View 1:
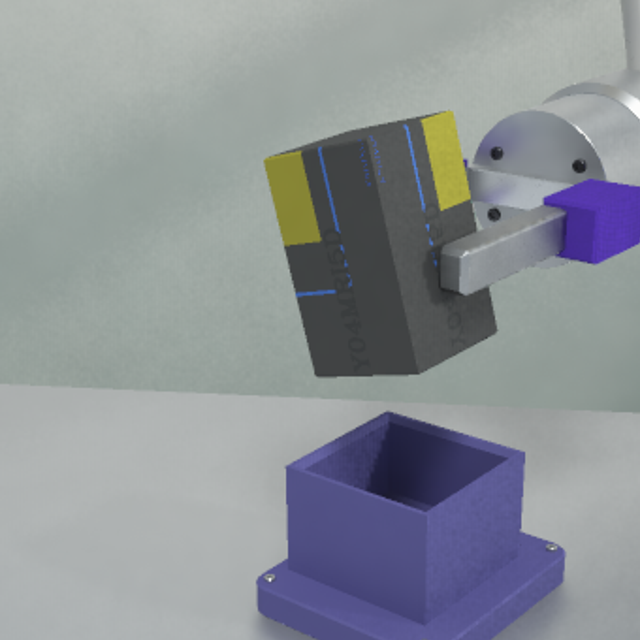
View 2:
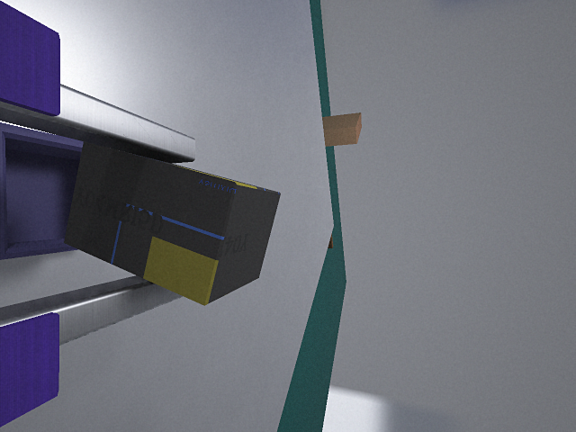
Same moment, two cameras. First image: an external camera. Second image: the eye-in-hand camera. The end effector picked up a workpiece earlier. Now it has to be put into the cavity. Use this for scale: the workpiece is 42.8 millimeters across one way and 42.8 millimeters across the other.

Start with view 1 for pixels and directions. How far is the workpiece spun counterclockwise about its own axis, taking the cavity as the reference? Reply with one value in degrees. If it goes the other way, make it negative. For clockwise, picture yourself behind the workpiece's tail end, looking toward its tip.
-1
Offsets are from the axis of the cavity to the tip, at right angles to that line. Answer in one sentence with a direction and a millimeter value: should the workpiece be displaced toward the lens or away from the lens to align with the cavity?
It should be displaced 1.3 mm toward the lens.
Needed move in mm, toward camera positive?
1.3 mm
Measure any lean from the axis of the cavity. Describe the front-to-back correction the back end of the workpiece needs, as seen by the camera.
Leaning toward the camera
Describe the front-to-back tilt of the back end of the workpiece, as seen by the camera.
Leaning away from the camera
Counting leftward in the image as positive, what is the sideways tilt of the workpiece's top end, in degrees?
13°
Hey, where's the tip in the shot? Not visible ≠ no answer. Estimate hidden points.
[406, 355]
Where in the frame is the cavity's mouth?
[405, 459]
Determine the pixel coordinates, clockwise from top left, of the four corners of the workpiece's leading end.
[318, 377], [396, 339], [495, 334], [418, 374]
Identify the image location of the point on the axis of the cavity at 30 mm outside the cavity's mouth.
[407, 376]
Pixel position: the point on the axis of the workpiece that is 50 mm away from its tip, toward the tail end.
[373, 204]
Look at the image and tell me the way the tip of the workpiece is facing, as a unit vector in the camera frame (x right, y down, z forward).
[0.25, 0.94, 0.26]
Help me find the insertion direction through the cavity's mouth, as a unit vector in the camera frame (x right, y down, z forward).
[0.04, 0.90, 0.43]
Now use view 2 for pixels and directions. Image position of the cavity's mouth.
[69, 195]
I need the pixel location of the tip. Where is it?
[119, 195]
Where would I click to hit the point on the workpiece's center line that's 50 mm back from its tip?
[204, 224]
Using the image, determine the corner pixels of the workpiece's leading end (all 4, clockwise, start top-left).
[83, 142], [160, 161], [144, 234], [64, 240]
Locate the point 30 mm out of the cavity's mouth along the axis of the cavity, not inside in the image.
[110, 194]
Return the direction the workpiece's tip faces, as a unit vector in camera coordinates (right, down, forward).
[-0.91, -0.27, 0.31]
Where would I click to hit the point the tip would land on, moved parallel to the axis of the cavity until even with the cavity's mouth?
[67, 197]
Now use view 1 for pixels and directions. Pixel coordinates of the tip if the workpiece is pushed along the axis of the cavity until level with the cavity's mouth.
[405, 457]
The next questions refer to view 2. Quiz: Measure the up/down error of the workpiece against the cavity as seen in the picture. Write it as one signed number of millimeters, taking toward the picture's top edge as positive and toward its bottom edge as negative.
-0.9 mm
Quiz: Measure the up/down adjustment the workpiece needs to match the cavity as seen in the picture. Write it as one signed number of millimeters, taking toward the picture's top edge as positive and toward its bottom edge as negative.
+0.9 mm
